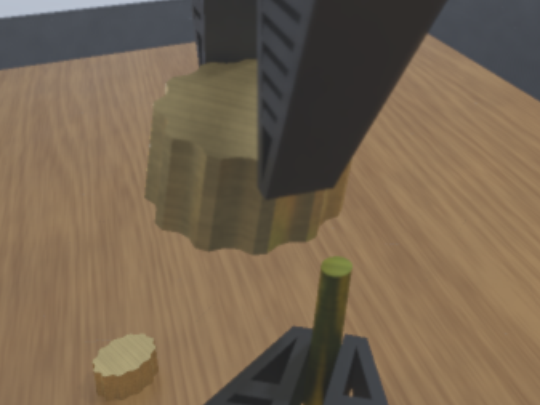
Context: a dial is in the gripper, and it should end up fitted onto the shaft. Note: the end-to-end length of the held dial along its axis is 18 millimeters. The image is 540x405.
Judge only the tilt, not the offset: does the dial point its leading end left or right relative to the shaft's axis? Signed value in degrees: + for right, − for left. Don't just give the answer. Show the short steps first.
Leading end at (250, 187)
10 mm back along its center line: (257, 142)
If it were straight, that would be at (255, 139)
The difference has a component of 2.7 px right
At about 5.65 px/mm, that's 2.7 / 5.65 = 0.5 mm
Its back end leans asin(0.5 / 10) = 3° that way, so its leading end points left
=> -3
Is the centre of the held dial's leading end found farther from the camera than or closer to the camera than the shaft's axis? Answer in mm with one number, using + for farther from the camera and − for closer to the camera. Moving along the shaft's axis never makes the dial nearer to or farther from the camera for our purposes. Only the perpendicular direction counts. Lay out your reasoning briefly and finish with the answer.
Leading end at (250, 187), shaft at (336, 266)
Gap along the axis ≈ 5.9 mm
Pushed straight on, it lands at (247, 215)
Its miss has a component of 49.1 px farther from the camera
Scale that way ≈ 3.3 px/mm
Offset = 49.1 / 3.3 = 14.9 mm
=> 14.9
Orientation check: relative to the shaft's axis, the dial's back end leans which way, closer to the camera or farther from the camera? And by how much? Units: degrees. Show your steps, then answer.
If it were straight, the dial would be seen about 60° from end-on
It's seen about 53° from end-on
Its back end leans 60 - 53 = 7° closer to the camera, so its leading end points farther from the camera
=> Closer, 7 degrees
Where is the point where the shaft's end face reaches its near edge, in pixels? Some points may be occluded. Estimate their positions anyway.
(336, 276)
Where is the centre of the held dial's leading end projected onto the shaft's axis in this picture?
(340, 236)
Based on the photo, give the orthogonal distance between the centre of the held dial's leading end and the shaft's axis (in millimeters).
22.5 mm
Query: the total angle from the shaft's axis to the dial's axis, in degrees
7 degrees
